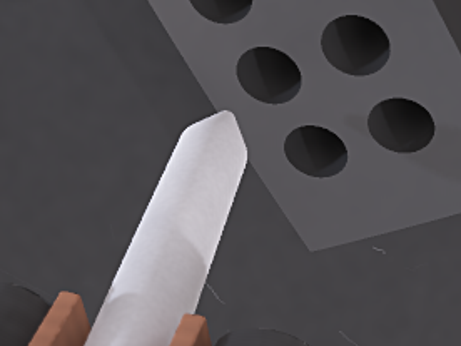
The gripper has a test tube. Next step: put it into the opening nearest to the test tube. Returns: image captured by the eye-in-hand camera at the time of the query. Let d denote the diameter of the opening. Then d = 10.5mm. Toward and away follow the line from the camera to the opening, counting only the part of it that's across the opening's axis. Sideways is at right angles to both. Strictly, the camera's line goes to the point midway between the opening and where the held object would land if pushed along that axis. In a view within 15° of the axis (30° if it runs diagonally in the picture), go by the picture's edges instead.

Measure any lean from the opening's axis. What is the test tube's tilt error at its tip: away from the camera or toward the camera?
The tip is off by 5° away from the camera.
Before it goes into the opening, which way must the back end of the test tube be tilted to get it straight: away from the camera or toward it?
The back end must be tilted 5° away from the camera.
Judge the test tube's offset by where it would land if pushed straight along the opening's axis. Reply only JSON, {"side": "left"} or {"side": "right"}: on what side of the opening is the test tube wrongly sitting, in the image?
{"side": "left"}
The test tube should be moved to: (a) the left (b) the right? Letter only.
b
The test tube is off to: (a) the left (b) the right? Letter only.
a
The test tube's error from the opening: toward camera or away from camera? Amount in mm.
Away from camera, 2.9 mm.
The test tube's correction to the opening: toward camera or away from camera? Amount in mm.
Toward camera, 2.9 mm.
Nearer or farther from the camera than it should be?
farther
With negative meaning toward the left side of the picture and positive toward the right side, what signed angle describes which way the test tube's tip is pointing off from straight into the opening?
-3°
